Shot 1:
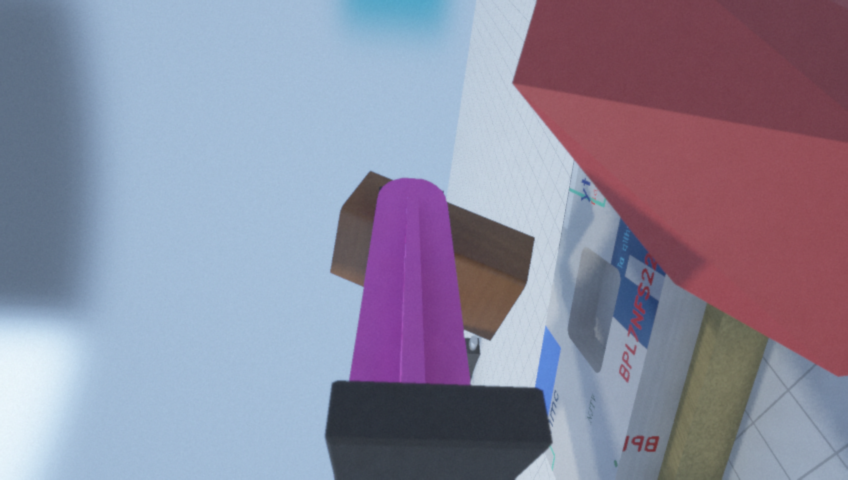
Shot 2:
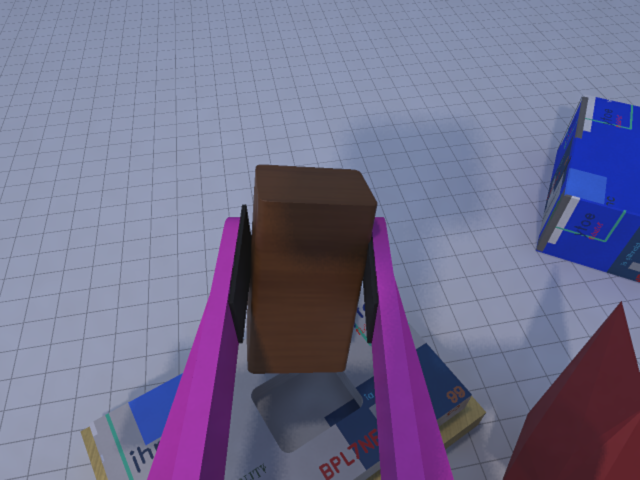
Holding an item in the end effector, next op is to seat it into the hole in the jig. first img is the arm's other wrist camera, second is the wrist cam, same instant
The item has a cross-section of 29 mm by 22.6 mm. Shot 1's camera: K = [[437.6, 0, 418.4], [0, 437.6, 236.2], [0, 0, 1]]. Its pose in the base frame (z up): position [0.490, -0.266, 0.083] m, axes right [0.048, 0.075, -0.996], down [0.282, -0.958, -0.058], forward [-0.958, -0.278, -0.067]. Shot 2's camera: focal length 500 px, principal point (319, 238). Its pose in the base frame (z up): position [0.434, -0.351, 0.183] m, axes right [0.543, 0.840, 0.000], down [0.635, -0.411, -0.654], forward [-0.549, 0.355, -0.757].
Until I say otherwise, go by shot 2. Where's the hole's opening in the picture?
(306, 397)

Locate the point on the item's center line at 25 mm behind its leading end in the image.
(302, 279)

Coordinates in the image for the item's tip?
(294, 346)

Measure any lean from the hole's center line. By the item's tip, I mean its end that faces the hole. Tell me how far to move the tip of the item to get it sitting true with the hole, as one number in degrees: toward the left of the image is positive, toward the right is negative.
-8.2°

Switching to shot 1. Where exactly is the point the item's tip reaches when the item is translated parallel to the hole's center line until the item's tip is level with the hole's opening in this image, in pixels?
(580, 293)

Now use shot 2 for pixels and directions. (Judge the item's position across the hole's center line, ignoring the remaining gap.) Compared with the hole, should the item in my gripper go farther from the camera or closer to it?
It should go closer to the camera.

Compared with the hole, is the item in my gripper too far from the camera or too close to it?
It's too far from the camera.

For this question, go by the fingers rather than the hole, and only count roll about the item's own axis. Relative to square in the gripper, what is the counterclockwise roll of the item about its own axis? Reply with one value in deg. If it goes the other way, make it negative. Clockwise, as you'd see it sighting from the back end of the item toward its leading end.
8.3

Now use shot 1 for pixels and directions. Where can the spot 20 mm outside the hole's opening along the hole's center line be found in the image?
(524, 303)

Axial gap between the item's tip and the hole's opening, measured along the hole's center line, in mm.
21.6 mm

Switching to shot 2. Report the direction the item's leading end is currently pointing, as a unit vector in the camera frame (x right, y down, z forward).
[-0.12, 0.86, 0.49]

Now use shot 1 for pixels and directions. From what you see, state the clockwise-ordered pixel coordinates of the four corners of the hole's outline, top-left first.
(583, 243), (622, 272), (599, 377), (566, 333)

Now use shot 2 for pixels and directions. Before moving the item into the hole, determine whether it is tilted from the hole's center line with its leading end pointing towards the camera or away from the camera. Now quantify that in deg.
19.0 degrees towards

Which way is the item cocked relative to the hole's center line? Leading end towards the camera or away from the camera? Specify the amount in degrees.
19.0 degrees towards

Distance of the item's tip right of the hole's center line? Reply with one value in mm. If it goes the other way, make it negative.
-3.0

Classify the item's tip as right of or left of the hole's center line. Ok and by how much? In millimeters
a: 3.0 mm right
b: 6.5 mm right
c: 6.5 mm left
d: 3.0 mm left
d

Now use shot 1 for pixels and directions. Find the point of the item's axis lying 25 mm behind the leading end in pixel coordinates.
(437, 258)

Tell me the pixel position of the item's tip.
(512, 289)

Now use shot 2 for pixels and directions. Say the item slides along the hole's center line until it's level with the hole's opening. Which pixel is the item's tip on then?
(296, 377)

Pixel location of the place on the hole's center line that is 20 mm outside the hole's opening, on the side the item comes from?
(305, 370)

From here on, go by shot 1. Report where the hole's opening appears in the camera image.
(590, 306)

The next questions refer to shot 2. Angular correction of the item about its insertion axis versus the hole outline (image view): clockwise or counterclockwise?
counterclockwise

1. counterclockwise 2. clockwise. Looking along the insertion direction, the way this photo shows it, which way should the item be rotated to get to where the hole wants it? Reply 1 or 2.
1
